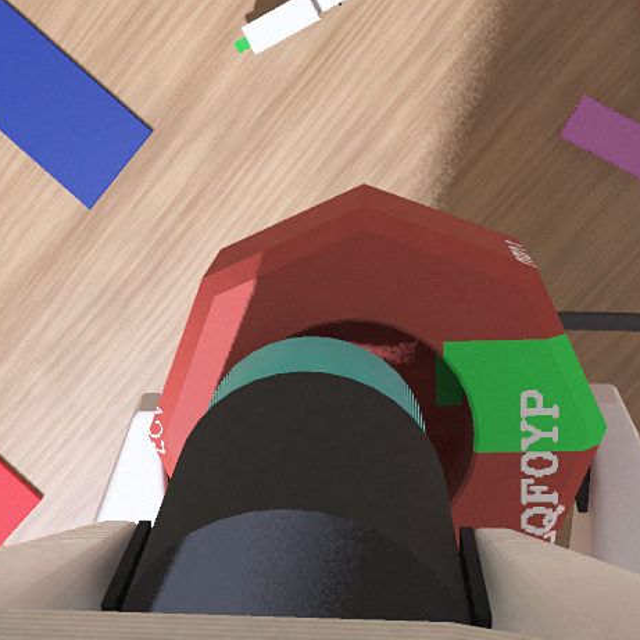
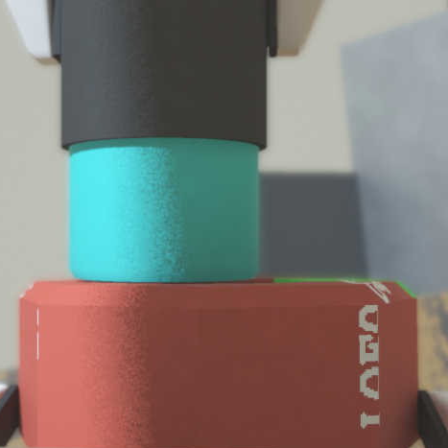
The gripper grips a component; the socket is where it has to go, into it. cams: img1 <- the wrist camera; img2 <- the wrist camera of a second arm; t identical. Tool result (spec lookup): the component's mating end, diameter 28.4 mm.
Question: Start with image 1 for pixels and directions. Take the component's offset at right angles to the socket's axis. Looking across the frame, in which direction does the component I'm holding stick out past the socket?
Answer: To the left.

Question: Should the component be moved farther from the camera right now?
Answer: No

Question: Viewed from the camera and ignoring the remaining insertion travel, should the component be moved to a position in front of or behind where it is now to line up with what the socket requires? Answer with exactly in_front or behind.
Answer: in_front
